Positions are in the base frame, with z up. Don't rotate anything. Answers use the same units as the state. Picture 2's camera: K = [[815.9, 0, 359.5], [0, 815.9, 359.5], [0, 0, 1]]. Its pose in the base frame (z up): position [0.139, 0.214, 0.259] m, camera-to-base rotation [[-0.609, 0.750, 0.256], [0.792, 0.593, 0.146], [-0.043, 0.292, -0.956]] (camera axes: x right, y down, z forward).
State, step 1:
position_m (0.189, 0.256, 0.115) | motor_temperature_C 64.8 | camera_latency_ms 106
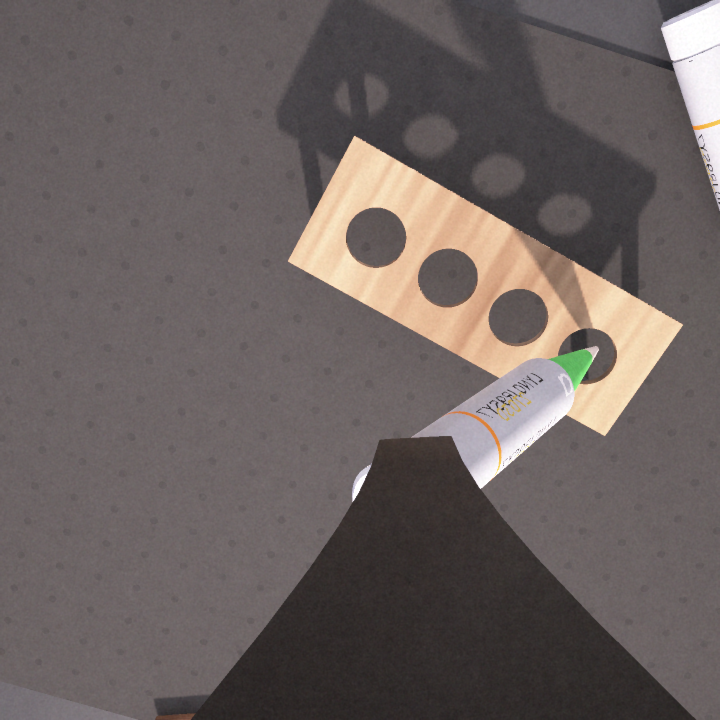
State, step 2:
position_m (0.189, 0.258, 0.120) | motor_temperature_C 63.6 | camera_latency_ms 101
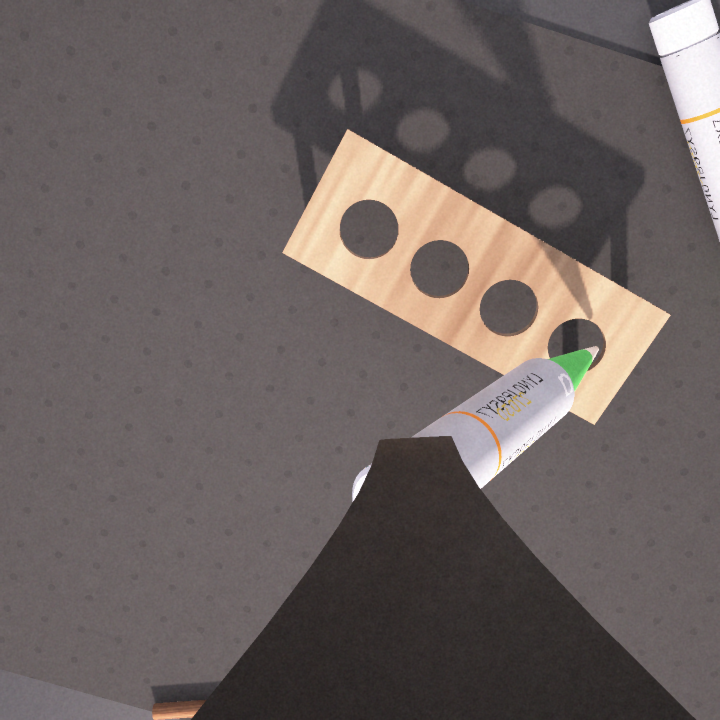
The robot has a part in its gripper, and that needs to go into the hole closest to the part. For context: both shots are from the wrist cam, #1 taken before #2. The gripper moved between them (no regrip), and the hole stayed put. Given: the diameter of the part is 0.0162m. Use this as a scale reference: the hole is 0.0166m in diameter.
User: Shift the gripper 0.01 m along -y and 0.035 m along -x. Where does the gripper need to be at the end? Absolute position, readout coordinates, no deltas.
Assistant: (0.154, 0.248, 0.120)
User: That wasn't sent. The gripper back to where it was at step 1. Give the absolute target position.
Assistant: (0.189, 0.256, 0.115)
